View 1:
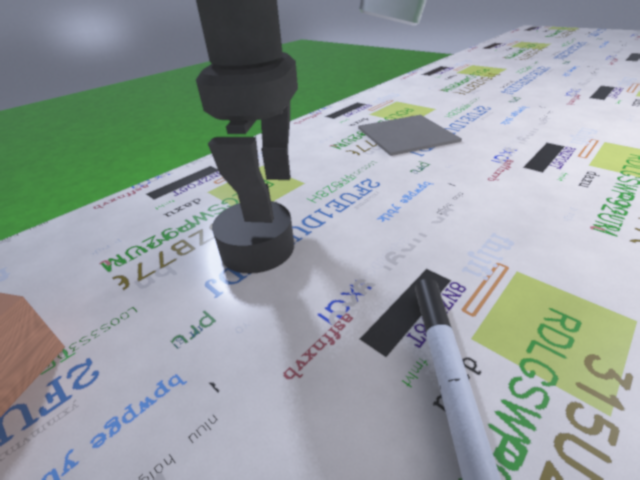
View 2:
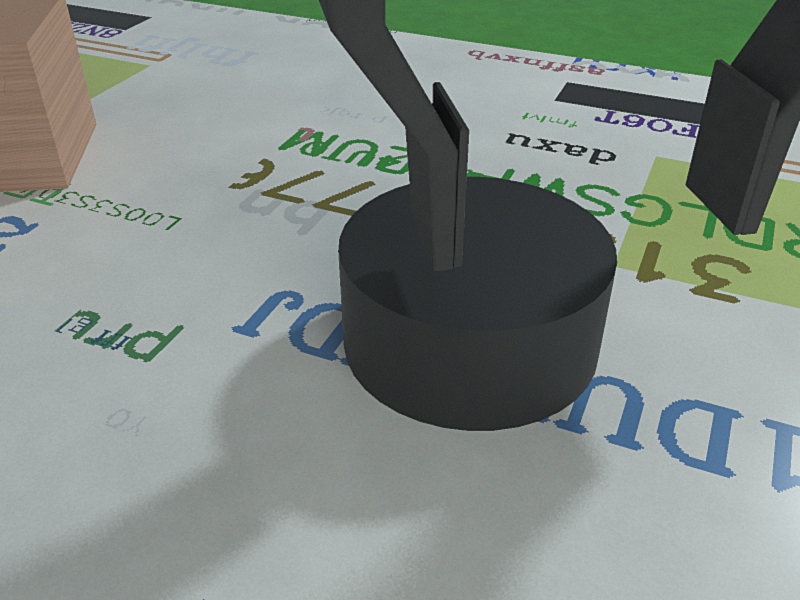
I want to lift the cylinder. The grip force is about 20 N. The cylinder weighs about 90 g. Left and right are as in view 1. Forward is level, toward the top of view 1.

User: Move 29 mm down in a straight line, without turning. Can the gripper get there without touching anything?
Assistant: No.
